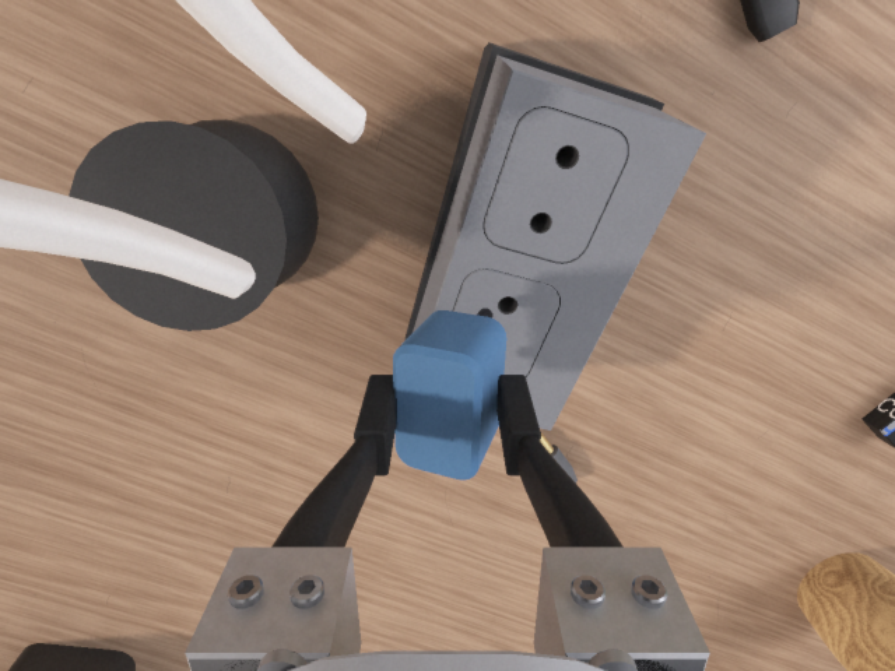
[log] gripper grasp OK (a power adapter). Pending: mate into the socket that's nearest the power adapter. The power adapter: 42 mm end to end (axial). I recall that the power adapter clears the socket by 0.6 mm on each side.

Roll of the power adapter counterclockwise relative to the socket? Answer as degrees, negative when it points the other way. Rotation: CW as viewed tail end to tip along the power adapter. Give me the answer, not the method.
16

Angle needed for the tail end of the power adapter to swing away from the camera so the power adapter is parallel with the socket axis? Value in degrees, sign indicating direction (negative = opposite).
10

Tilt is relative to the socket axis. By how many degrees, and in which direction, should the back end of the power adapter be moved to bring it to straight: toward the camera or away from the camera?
10°, away from the camera

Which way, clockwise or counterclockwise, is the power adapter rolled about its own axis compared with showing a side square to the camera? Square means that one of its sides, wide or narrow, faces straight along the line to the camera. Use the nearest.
counterclockwise

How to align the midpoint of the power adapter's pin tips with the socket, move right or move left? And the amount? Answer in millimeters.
right, 4.5 mm

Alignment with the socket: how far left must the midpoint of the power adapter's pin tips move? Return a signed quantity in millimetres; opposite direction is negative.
-4.5

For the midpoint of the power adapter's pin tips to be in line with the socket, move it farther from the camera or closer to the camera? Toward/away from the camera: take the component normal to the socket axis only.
farther

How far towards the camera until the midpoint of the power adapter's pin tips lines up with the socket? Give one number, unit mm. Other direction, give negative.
-2.4

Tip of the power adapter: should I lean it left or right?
Left.

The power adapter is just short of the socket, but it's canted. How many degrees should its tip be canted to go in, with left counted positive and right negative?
+19°

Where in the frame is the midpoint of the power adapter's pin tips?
(484, 343)

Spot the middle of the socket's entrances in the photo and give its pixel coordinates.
(497, 330)

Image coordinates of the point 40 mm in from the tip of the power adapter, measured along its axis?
(437, 413)

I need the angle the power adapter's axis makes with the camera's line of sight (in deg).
30 degrees

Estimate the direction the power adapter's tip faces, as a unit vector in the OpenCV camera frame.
[0.34, -0.41, 0.85]

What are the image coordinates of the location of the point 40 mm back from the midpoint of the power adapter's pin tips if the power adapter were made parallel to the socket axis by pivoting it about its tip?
(496, 433)

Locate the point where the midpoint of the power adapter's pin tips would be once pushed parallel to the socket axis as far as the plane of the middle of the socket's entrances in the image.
(482, 326)

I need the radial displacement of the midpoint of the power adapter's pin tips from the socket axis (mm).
5.1 mm
